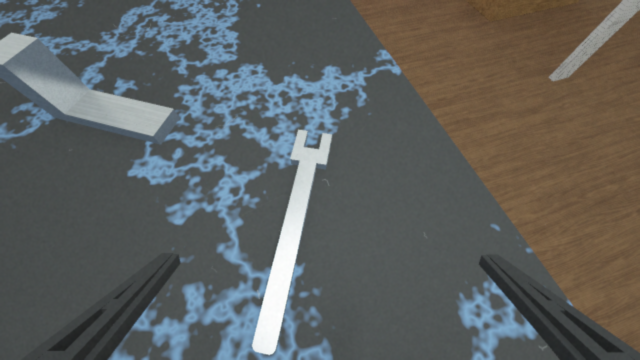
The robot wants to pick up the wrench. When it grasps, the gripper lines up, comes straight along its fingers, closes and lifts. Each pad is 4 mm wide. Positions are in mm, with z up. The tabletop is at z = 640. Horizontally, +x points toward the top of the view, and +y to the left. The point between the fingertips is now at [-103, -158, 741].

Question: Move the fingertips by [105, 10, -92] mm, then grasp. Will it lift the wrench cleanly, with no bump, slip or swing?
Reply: No

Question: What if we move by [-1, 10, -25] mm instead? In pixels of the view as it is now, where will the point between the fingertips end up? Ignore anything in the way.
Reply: [305, 272]

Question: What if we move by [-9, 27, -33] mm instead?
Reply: [266, 294]

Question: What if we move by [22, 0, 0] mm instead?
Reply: [328, 201]

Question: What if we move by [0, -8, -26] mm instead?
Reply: [345, 270]
